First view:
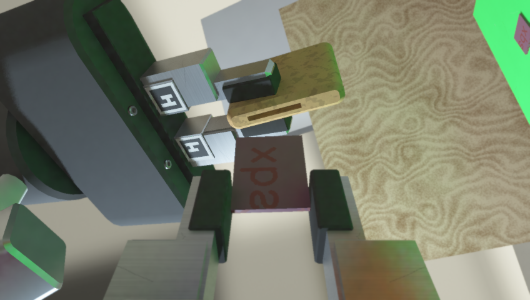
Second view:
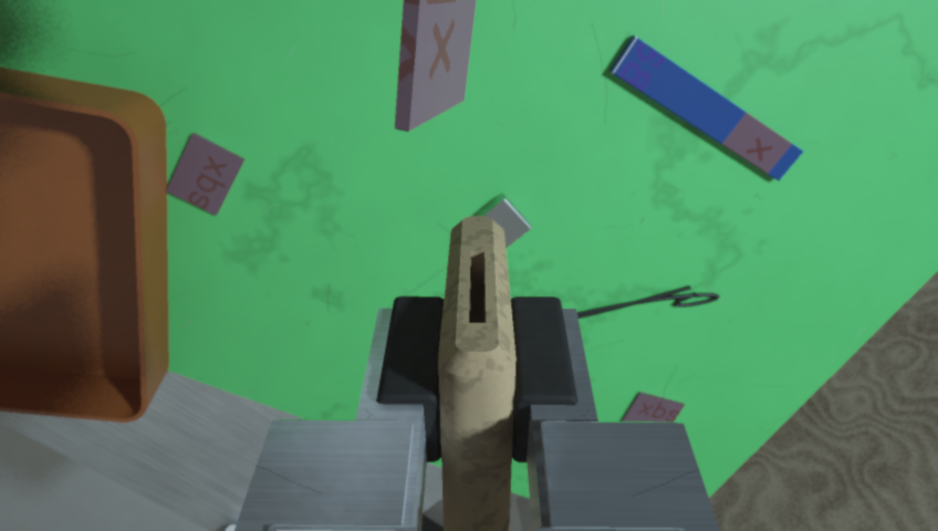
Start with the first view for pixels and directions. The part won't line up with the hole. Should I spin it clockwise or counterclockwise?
Spin it 16.3° counterclockwise.

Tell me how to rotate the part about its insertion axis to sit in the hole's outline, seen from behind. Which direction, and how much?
Counterclockwise, 16.3 degrees

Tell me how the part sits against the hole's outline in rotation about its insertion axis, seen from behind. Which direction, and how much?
Clockwise, 16.3 degrees

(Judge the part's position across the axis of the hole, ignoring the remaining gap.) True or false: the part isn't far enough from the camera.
True

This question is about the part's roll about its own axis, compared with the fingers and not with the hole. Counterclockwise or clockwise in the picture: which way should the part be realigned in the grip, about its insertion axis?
clockwise

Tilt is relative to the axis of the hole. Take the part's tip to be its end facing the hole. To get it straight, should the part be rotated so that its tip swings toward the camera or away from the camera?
Away from the camera

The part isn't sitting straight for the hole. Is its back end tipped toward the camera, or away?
Away

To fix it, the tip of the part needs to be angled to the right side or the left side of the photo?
It needs to be angled to the right side.

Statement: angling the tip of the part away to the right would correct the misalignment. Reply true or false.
true

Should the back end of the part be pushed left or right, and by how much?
Left, 2.9°

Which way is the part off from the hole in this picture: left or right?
left

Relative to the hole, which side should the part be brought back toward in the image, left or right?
Right

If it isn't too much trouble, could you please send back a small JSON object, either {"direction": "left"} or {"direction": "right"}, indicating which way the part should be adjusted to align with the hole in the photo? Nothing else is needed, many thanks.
{"direction": "right"}
